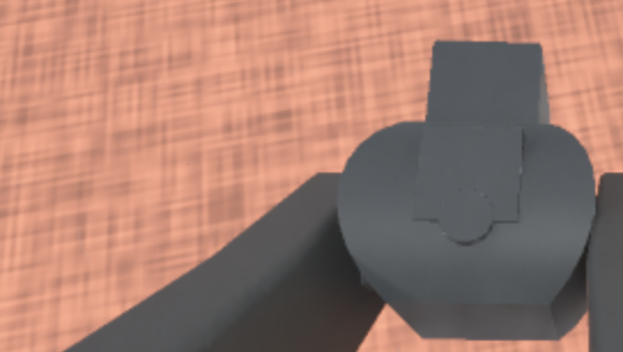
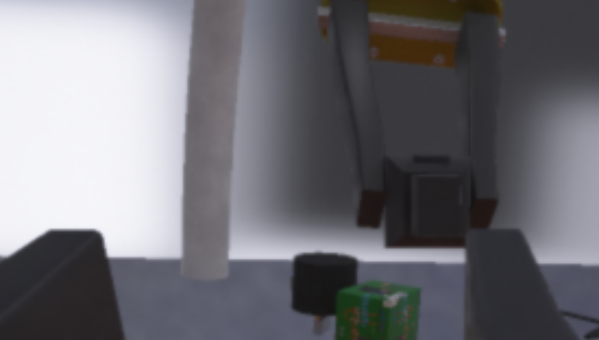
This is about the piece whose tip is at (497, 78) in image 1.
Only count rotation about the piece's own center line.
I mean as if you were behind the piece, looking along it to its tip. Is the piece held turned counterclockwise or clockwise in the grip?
clockwise
